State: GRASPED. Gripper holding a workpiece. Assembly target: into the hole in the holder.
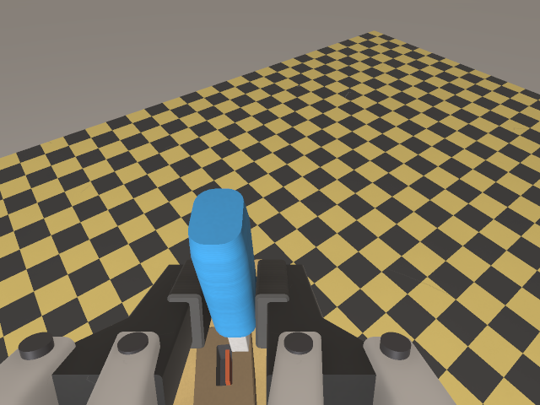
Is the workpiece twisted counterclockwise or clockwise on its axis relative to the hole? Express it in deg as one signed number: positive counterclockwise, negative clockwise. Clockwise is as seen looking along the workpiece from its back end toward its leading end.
-5
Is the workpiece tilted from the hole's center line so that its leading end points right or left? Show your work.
Leading end at (241, 329)
30 mm back along its center line: (228, 267)
If it were straight, that would be at (233, 266)
The difference has a component of 5.2 px left
At about 4.8 px/mm, that's 5.2 / 4.8 = 1.1 mm
Its back end leans asin(1.1 / 30) = 2° that way, so its leading end points right
=> Right
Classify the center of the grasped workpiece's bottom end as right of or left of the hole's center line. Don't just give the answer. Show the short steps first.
Leading end at (241, 329), hole at (224, 364)
Gap along the axis ≈ 22.9 mm
Pushed straight in, it lands at (245, 361)
Its miss has a component of 21.7 px right
Scale that way ≈ 3.21 px/mm
Offset = 21.7 / 3.21 = 6.8 mm
=> Right
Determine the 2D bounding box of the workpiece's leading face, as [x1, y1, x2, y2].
[231, 308, 250, 352]
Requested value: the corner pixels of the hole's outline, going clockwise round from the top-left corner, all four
(216, 345), (232, 343), (232, 384), (215, 386)
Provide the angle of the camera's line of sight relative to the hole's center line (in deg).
21°
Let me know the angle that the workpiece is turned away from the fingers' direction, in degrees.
62°
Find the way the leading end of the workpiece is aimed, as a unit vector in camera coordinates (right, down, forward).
[0.03, 0.69, 0.72]
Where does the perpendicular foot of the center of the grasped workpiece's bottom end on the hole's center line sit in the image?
(216, 332)
